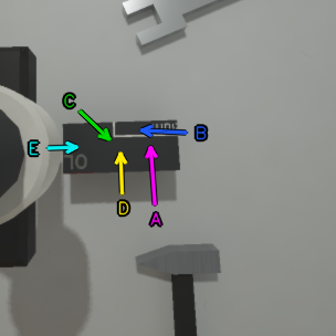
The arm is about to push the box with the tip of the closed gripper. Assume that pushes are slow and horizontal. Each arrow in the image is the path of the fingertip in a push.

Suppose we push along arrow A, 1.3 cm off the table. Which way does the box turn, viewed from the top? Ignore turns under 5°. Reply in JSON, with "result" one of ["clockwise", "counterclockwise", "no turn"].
{"result": "counterclockwise"}
